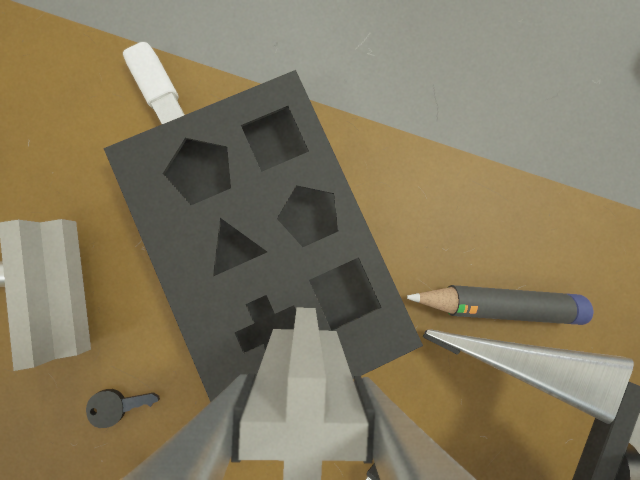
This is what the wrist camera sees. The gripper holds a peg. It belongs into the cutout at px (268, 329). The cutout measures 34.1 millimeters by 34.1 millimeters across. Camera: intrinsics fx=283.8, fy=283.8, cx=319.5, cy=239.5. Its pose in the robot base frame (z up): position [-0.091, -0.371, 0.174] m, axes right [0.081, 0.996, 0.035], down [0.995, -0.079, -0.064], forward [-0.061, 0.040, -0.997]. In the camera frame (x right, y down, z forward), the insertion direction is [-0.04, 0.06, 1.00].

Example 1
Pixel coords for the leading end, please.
(304, 339)
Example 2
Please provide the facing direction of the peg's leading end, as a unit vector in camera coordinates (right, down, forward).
[-0.05, 0.00, 1.00]
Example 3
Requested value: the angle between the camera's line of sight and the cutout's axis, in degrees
15.7°
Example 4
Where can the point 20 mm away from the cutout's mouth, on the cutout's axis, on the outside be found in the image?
(262, 340)
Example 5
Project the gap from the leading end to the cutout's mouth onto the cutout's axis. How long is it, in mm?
9.1 mm
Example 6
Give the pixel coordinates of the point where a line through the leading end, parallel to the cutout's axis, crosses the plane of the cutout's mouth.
(304, 334)
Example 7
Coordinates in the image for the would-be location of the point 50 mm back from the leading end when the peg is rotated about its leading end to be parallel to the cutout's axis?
(301, 383)
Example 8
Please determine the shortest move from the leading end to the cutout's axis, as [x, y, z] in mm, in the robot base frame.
[-4.4, -18.6, 0.0]
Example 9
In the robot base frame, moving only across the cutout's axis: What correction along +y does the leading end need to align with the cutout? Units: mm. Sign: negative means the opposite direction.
-18.6
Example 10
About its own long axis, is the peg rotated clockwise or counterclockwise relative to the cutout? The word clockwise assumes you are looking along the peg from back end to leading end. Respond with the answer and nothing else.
Clockwise
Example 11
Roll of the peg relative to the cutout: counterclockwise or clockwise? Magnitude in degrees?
Clockwise, 26.9°
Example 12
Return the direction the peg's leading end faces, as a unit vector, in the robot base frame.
[-0.07, -0.01, -1.00]
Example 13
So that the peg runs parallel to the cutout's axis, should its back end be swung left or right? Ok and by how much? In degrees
Left, 1.0°
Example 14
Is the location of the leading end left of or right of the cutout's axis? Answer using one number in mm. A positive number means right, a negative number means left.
+18.9
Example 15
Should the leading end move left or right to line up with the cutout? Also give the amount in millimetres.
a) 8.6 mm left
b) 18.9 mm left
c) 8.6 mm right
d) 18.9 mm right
b
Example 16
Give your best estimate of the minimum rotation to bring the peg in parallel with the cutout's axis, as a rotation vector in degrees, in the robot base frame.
[1, -4, 0]
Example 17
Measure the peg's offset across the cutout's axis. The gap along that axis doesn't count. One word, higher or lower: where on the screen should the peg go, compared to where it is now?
higher
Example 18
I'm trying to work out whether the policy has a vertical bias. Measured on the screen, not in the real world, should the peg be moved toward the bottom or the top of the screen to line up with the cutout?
Top
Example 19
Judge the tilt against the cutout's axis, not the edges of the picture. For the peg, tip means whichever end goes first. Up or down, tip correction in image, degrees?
Down 3.9°
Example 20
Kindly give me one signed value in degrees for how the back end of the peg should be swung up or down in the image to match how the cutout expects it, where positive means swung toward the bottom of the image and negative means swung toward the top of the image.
-3.9°
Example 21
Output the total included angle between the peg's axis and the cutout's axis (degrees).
4.1°
